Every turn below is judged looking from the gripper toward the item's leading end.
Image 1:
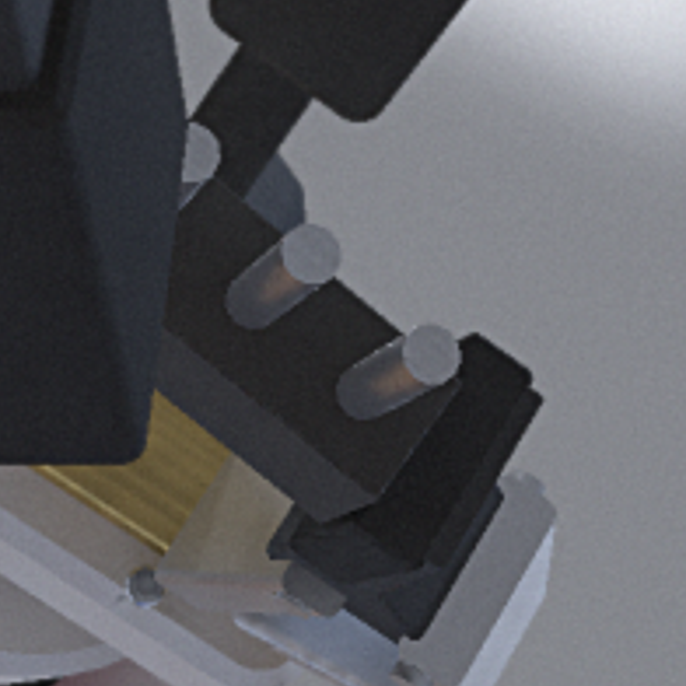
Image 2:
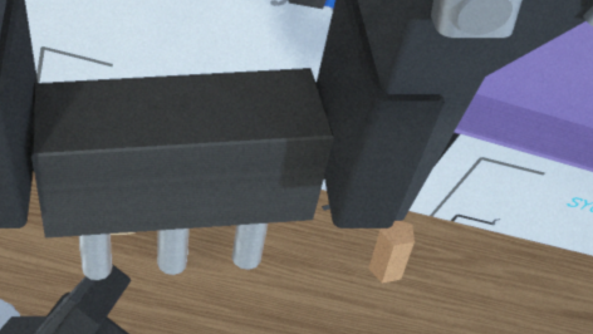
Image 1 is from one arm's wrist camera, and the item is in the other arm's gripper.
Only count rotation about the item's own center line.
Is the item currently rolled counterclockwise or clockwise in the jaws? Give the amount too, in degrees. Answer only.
Counterclockwise, 5°

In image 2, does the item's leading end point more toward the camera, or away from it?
Away
